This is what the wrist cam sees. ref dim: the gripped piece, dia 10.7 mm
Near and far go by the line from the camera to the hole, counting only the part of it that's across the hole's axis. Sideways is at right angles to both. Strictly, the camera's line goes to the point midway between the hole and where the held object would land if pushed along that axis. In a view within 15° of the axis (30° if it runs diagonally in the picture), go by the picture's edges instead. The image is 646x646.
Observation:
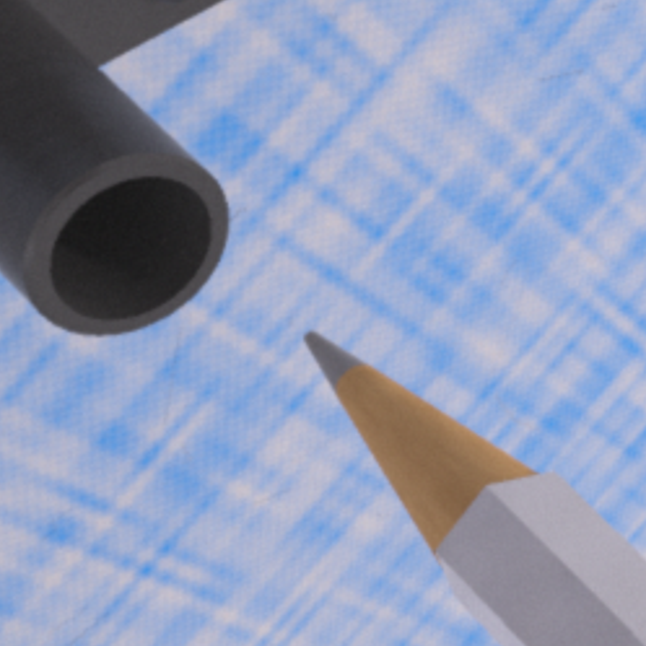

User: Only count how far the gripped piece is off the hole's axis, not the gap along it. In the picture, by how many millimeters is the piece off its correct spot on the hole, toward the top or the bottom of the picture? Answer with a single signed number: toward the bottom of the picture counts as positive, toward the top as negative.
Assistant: -4 mm
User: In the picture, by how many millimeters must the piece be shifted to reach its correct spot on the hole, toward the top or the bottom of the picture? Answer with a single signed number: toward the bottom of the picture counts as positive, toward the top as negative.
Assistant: +4 mm
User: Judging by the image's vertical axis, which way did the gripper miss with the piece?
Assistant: Up
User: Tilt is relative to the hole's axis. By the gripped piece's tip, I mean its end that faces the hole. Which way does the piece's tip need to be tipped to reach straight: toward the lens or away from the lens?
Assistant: Toward the lens, by 2°.
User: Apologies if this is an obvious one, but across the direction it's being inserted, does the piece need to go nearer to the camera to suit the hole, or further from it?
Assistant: further
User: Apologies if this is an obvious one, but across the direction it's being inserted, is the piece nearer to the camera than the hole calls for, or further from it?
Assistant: nearer
